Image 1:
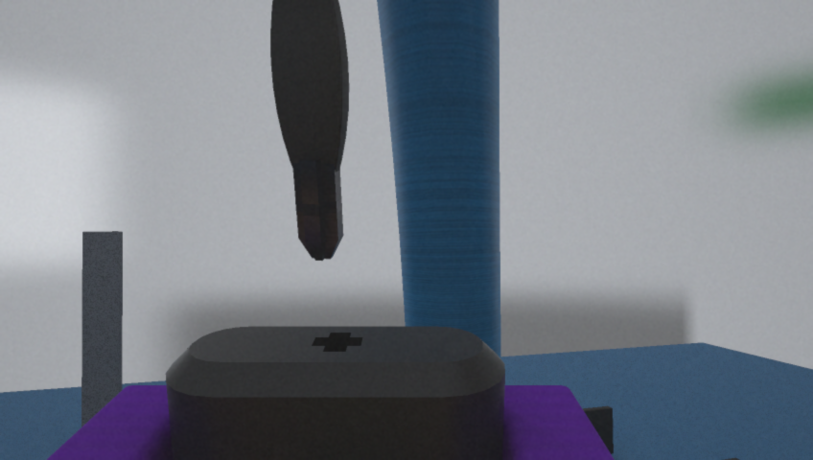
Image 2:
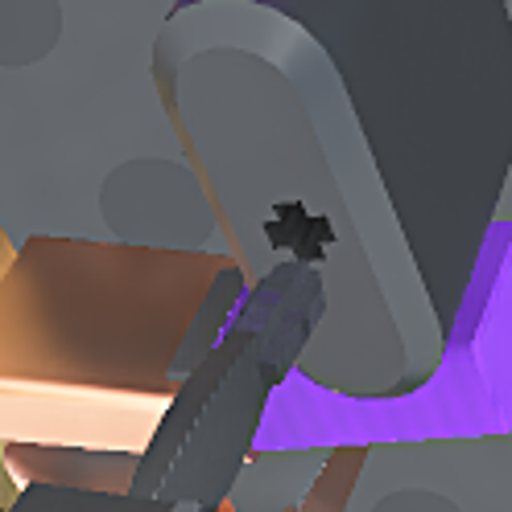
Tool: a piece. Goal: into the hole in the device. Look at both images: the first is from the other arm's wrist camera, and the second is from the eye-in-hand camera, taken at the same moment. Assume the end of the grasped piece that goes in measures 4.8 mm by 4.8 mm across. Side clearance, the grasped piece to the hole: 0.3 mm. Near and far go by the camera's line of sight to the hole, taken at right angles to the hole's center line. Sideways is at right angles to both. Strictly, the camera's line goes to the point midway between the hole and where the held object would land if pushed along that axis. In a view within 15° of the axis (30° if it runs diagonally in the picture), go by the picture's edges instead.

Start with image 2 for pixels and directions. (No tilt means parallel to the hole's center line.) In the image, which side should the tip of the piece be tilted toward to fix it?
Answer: Left
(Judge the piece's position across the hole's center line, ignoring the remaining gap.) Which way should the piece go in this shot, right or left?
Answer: It should go left.
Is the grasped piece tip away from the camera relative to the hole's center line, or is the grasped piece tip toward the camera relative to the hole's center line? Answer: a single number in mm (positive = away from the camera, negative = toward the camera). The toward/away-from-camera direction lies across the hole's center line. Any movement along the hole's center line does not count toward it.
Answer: -4.1
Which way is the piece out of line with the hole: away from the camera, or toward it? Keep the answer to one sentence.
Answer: It is out of line toward the camera.
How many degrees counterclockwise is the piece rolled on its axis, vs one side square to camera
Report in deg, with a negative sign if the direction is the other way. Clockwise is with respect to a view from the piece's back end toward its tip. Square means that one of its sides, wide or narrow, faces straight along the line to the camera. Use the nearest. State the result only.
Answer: 34
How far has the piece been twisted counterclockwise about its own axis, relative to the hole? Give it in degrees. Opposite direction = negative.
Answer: -11
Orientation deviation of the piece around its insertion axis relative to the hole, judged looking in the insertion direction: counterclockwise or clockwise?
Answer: clockwise
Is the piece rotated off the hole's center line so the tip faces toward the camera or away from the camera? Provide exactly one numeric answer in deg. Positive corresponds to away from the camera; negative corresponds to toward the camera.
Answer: -3
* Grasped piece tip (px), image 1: (322, 257)
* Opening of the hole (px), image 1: (337, 341)
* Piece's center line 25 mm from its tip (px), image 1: (307, 26)
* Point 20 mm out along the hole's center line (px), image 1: (333, 161)
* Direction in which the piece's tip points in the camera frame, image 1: [0.01, 0.96, 0.28]
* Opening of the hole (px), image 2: (299, 232)
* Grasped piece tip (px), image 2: (305, 272)
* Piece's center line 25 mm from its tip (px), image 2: (172, 493)
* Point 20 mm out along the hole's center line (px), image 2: (227, 395)
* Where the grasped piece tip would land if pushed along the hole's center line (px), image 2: (335, 204)
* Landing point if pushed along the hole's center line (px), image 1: (324, 328)
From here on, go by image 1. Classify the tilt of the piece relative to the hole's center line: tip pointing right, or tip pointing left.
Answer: Right
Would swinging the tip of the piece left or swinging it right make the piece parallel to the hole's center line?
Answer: Left
